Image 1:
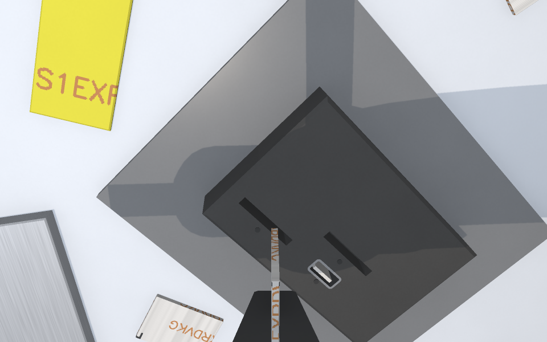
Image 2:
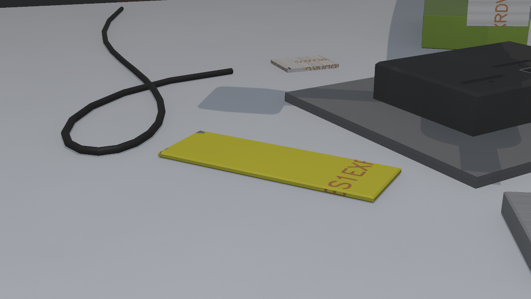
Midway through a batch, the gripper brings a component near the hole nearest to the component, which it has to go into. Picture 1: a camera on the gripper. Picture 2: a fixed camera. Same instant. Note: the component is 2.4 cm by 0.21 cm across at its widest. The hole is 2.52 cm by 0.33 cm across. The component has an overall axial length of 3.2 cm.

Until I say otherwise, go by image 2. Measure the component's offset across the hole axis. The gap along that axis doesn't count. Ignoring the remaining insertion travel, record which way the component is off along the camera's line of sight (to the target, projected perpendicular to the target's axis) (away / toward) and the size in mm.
Away, 2 mm

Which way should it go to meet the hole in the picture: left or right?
Left

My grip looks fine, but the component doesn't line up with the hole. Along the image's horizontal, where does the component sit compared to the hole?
To the right of it.

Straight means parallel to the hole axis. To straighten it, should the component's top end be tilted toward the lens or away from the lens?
Away from the lens, 4.0 degrees.

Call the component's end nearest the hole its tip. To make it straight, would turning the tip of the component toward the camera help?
Yes

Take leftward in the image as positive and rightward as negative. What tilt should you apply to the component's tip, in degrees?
1.7°
